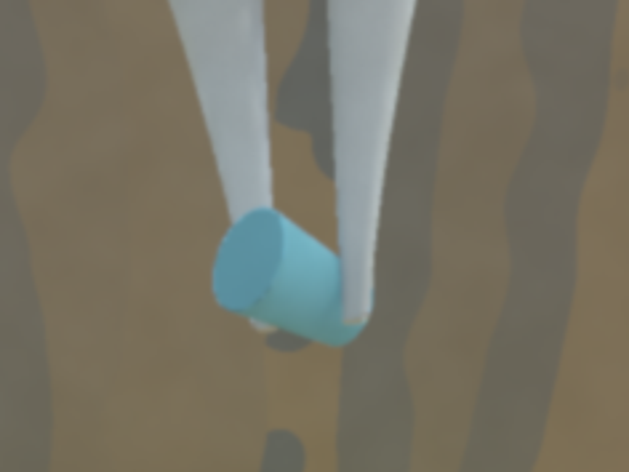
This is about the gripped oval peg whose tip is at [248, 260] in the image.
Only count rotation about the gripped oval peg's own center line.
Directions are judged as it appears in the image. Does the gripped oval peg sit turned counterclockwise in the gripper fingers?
no

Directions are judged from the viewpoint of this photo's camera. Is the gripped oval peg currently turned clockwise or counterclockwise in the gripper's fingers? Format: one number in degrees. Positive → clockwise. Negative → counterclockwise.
+31

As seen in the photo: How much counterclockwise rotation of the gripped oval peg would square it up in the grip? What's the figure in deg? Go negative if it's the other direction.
+31
